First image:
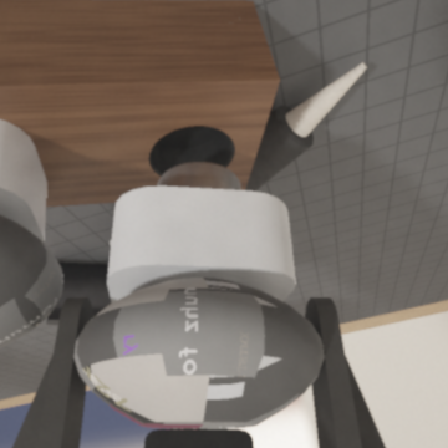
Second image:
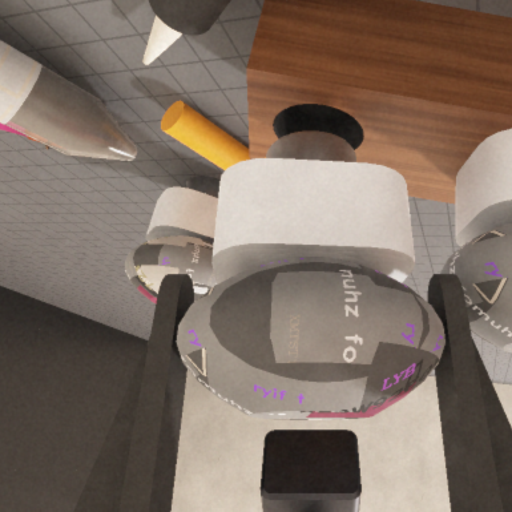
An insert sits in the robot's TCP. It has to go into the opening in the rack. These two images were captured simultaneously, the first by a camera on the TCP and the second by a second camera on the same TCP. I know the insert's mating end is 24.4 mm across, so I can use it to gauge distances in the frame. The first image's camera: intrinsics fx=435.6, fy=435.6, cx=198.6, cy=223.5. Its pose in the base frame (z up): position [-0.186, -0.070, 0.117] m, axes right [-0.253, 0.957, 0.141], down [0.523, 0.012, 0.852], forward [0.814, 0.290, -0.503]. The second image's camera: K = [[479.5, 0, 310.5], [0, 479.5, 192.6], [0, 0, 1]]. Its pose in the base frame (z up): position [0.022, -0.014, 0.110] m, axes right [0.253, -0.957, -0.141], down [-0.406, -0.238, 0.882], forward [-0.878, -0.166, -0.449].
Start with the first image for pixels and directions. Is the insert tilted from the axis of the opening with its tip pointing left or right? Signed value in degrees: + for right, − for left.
+8.3

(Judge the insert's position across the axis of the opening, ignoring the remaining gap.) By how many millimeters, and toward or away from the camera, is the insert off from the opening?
2.2 mm away from the camera.

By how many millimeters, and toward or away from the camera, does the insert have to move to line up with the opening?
2.2 mm toward the camera.
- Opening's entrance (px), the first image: (192, 156)
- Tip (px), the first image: (199, 185)
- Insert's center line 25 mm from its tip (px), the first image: (199, 264)
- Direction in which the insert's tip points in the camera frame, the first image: [0.00, -0.88, 0.48]
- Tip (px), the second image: (310, 156)
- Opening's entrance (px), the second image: (318, 132)
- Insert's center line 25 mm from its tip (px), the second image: (310, 241)
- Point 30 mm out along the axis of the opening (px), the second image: (302, 229)
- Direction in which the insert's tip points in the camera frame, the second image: [0.00, -0.88, 0.48]
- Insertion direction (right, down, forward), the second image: [0.14, -0.88, 0.45]
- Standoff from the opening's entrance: 9.3 mm
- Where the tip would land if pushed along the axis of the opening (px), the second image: (315, 127)
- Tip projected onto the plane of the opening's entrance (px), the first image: (194, 160)

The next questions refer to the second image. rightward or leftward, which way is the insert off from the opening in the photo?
leftward
